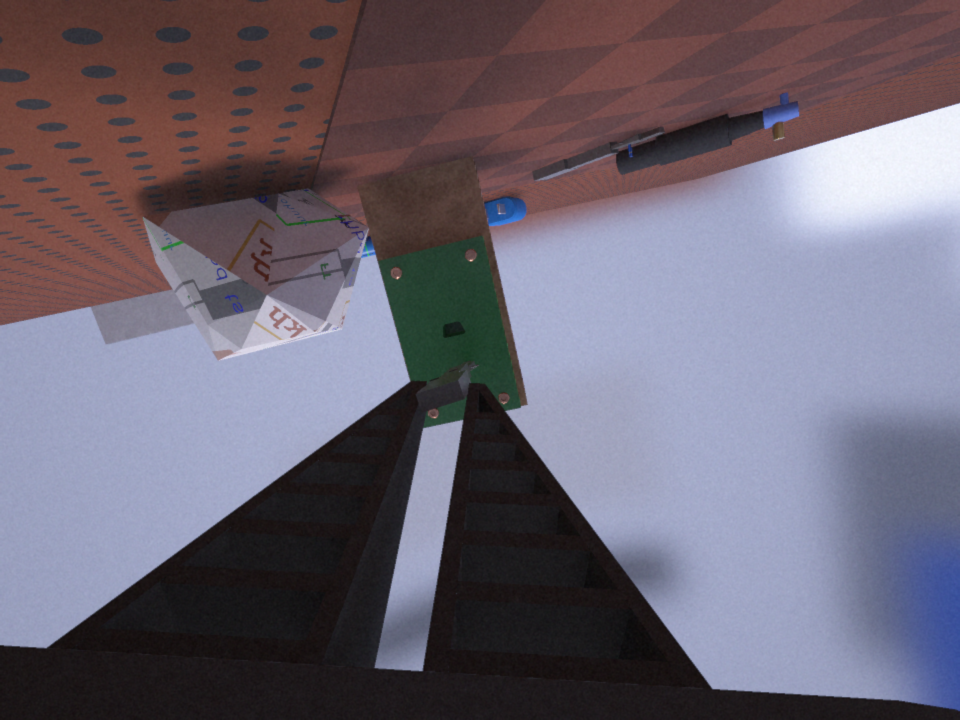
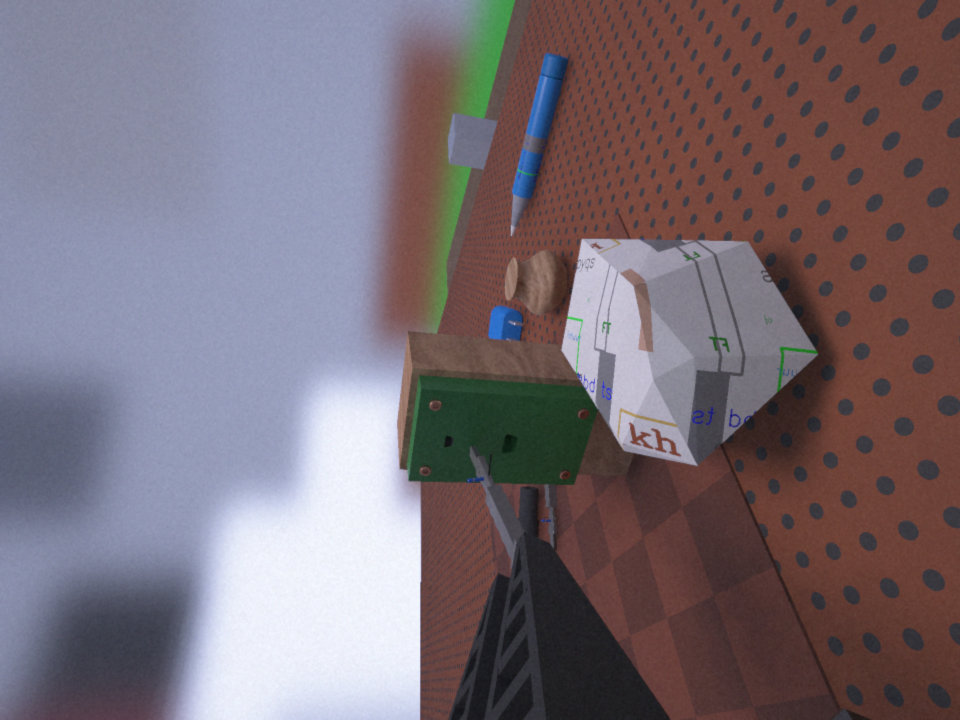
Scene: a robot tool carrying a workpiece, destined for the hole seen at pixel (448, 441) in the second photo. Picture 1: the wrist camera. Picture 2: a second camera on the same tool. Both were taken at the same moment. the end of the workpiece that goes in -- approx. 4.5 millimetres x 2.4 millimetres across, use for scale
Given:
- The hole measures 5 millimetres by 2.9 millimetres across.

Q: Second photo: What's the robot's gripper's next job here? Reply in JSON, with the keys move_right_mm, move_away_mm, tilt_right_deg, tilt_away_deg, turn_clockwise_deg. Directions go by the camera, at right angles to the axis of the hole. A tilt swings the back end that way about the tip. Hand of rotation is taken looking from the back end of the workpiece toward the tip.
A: {"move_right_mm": -7.6, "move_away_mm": -5.0, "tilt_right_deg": -6, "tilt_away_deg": -2, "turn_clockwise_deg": 6}
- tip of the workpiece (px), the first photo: (466, 364)
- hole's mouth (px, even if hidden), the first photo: (467, 387)
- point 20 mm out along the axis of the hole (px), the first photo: (463, 403)
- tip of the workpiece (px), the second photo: (473, 450)
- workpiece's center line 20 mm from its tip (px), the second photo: (490, 487)
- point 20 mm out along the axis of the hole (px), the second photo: (456, 478)
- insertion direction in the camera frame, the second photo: [-0.17, -0.45, 0.88]
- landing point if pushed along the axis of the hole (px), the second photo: (472, 447)
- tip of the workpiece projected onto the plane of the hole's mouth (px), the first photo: (467, 363)
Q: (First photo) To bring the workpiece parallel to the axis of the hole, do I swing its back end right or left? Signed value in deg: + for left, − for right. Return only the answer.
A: -2
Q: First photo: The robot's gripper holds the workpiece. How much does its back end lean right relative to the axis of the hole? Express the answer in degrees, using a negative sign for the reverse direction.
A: -2
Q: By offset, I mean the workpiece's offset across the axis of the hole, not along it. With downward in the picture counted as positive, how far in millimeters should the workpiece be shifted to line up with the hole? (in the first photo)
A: +9.1 mm
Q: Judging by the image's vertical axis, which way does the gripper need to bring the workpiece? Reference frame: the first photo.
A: Down
